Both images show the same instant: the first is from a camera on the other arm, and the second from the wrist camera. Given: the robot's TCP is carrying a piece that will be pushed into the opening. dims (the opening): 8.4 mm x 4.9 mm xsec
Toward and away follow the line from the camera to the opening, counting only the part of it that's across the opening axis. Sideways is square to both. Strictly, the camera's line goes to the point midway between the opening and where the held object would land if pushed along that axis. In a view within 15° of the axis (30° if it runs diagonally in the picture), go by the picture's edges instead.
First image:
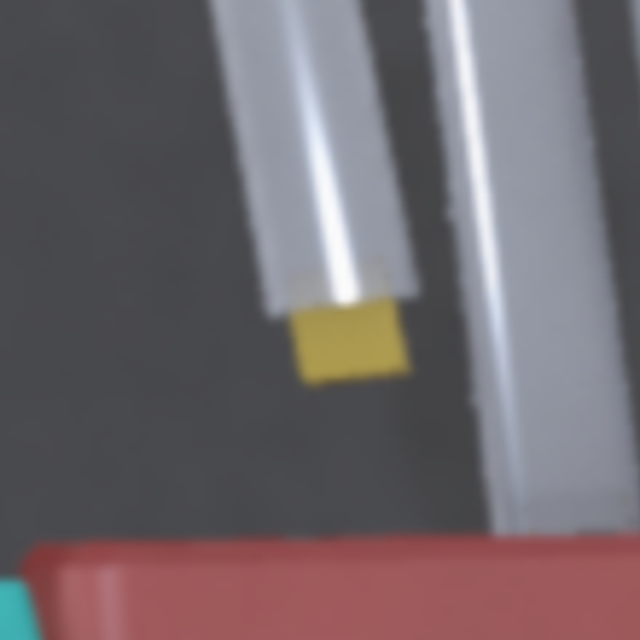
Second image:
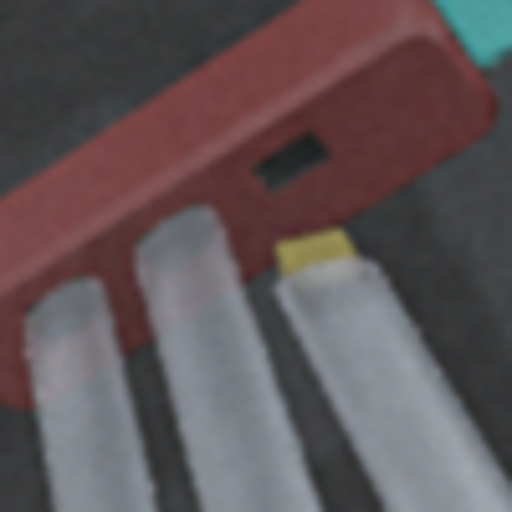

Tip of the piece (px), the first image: x=357, y=378
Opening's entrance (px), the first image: x=350, y=538
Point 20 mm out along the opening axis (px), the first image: x=321, y=262
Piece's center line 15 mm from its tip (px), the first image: x=319, y=184
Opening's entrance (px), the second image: x=291, y=162
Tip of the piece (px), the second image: x=309, y=250
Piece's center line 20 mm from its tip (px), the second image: x=375, y=369
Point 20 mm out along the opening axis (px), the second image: x=336, y=265
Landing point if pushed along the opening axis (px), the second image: x=284, y=191
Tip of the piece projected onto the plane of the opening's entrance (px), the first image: x=374, y=537

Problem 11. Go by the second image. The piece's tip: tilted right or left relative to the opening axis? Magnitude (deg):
4° left

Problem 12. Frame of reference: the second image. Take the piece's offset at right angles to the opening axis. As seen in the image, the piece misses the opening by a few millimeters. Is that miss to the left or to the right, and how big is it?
To the left, 2 mm

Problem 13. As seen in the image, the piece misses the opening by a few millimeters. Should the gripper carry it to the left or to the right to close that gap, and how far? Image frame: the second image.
To the right, 2 mm

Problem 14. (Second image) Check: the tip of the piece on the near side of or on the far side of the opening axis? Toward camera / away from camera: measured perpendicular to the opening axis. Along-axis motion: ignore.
Far side

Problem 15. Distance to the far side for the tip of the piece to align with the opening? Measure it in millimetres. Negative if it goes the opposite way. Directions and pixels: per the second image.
-4

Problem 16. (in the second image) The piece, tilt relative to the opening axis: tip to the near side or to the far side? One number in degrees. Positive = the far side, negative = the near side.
-3

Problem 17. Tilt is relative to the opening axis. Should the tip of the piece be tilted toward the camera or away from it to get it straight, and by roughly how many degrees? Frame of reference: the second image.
Away from the camera, 3°

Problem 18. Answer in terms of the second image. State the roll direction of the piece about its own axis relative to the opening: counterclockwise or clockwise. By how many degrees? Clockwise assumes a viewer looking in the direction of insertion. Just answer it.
26° clockwise

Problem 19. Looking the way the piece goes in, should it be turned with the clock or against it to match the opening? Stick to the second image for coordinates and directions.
Against it

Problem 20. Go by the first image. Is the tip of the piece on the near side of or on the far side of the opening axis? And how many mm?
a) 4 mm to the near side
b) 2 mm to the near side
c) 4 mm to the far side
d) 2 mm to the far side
c

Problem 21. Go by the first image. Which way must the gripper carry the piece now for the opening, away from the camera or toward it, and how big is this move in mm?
Toward the camera, 4 mm.

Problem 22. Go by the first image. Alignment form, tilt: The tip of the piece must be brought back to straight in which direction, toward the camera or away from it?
The tip must be brought back 3° away from the camera.
